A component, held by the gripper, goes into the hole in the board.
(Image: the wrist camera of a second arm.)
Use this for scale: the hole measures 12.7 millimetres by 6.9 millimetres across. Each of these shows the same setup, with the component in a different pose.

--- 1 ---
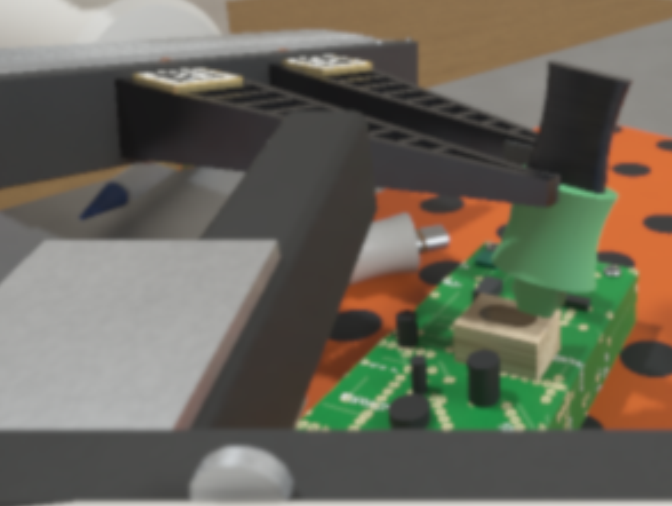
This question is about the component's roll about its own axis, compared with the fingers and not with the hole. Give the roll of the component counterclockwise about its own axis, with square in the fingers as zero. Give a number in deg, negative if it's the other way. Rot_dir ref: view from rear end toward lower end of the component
20
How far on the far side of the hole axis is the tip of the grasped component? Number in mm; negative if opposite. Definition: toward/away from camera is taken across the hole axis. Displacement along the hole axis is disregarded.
-4.1
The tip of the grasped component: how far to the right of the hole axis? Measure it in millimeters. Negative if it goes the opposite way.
5.4
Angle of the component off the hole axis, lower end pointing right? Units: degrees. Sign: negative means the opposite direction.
-12
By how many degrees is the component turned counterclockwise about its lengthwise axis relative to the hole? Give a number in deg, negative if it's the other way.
7
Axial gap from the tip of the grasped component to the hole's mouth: 3.4 mm

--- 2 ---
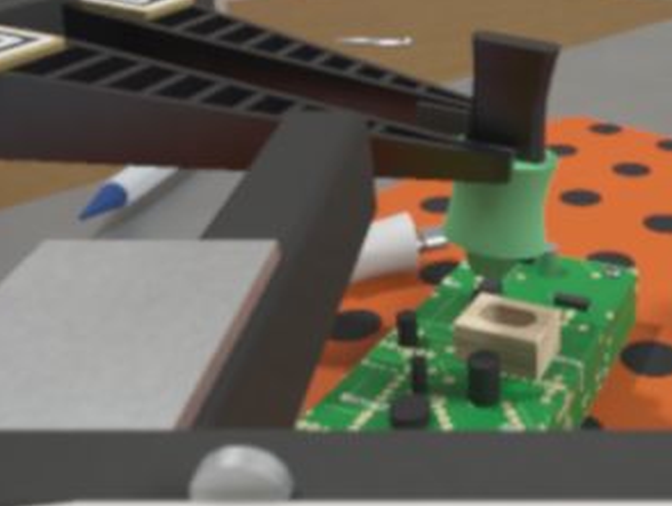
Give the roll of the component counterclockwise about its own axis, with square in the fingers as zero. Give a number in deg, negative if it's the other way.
0
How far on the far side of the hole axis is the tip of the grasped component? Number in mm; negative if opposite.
2.1
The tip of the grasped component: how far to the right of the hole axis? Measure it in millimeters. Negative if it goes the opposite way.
-3.7
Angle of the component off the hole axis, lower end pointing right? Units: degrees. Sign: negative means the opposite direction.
-7
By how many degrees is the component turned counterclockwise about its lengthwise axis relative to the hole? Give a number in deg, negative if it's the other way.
11
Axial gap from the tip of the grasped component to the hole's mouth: 8.7 mm

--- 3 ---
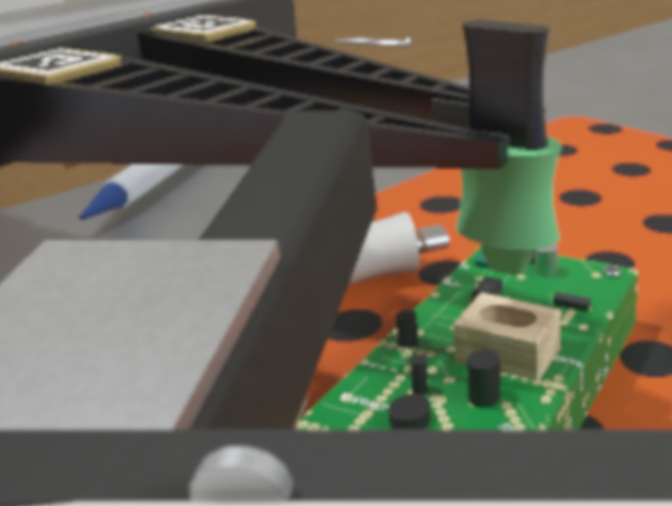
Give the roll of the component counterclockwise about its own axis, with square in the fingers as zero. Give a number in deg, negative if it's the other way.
0
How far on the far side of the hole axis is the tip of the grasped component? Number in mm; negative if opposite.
0.0
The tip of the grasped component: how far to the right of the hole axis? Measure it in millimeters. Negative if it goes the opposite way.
0.0
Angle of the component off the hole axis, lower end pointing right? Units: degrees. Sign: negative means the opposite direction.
0
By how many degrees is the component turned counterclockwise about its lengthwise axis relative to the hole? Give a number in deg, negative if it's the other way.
0
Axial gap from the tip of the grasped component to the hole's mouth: 10.8 mm

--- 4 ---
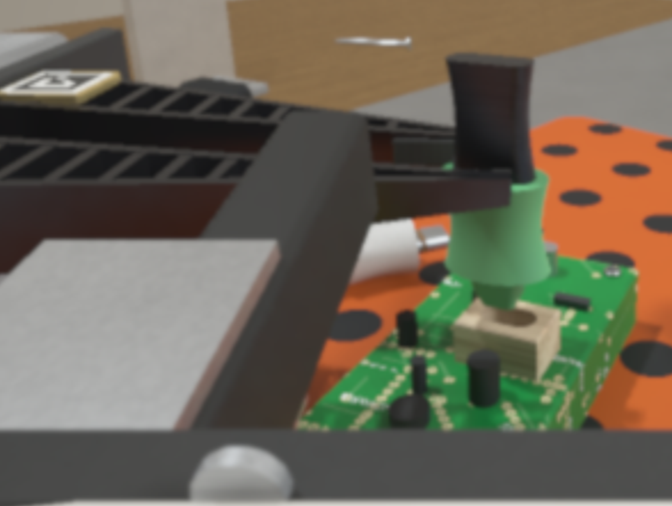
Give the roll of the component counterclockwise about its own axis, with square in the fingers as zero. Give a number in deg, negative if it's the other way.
-22
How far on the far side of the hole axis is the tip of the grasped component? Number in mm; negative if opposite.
-4.9
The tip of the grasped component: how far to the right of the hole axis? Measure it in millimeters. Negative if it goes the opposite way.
-1.9
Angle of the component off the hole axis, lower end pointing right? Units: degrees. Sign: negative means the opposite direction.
1
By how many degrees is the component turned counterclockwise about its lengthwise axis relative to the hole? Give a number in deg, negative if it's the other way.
-1
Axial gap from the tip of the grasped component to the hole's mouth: 5.9 mm

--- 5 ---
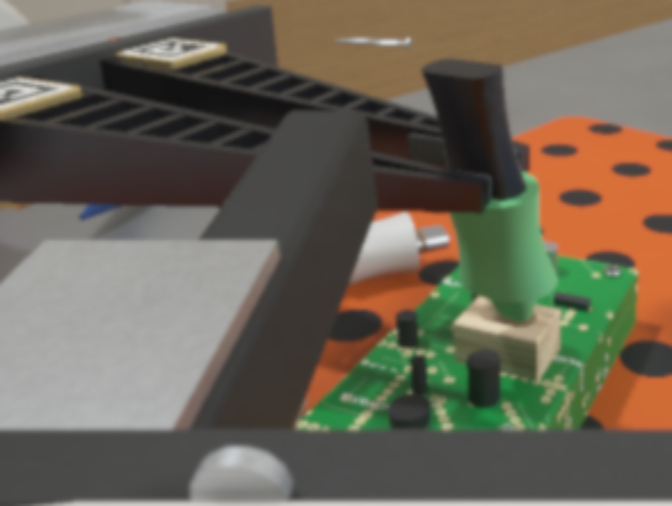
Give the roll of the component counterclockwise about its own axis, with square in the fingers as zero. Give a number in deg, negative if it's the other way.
-20
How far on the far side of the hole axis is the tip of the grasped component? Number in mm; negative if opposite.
-11.7
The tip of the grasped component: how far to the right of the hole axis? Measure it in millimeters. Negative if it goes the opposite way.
1.5
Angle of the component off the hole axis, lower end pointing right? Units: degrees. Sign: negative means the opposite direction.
10
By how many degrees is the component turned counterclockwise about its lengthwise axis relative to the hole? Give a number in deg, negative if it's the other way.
-20
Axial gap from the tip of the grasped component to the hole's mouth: 7.6 mm

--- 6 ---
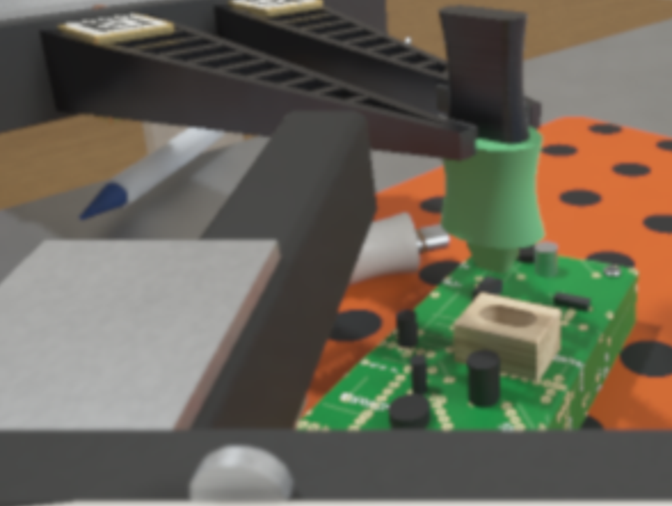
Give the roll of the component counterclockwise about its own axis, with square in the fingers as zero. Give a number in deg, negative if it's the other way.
8
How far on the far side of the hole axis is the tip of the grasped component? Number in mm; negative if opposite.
-5.8
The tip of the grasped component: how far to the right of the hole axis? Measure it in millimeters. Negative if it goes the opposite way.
-2.8
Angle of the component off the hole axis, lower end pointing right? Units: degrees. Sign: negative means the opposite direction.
1
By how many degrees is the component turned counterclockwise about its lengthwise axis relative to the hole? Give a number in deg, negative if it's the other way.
-8
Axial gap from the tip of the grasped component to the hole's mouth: 14.8 mm
